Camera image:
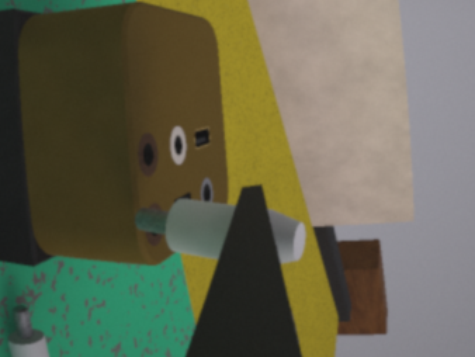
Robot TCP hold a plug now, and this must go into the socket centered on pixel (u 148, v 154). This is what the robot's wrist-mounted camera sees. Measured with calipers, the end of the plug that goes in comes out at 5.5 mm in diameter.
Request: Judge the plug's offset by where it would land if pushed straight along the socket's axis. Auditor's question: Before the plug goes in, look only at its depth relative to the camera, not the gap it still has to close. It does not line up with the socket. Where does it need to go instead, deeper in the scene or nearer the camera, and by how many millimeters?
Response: Deeper in the scene, 8 mm

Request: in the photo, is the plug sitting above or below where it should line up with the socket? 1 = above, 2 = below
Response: 2

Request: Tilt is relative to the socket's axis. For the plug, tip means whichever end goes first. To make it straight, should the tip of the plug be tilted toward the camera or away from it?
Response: The tip should be tilted 6° toward the camera.

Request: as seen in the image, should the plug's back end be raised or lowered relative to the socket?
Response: it should be raised.

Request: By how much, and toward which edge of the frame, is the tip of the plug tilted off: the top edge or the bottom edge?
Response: 6° toward the top edge

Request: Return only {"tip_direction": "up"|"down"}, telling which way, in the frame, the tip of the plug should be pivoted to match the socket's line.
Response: {"tip_direction": "down"}
